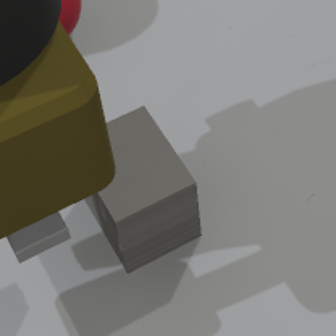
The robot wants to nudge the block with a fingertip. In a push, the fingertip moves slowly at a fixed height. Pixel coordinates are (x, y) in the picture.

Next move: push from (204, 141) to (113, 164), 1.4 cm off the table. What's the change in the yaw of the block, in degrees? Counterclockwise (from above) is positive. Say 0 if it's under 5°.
39

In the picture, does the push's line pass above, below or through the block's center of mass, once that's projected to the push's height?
Above it

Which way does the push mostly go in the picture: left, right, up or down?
left
